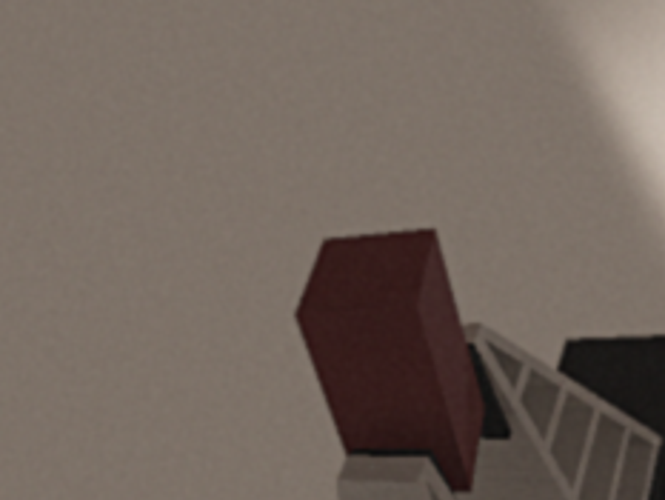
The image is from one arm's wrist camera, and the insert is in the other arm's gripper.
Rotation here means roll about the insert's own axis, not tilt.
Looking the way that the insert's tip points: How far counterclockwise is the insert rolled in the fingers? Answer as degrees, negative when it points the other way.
-10
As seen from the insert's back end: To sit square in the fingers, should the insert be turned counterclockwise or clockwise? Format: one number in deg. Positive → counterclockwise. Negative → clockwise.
+10
